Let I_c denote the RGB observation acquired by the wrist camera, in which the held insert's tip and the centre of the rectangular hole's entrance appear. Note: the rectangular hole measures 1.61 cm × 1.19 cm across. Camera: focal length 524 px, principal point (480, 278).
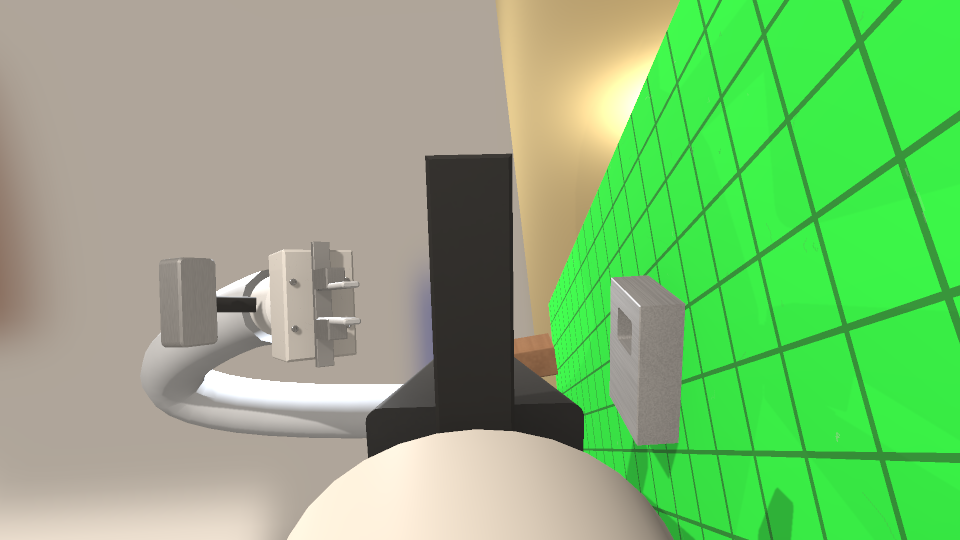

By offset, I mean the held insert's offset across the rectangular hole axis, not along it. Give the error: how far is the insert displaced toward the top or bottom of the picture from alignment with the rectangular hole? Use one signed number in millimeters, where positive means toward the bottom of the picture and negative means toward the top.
+5.9 mm
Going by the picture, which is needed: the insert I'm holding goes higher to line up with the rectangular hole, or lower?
higher
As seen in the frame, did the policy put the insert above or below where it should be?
Below
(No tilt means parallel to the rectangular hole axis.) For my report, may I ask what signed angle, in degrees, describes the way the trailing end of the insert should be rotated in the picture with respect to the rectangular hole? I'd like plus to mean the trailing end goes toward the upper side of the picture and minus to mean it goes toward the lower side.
+6°
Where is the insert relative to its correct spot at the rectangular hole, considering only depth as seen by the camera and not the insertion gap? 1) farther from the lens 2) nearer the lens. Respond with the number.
1
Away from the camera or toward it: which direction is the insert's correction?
Toward the camera.
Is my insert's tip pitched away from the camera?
No.
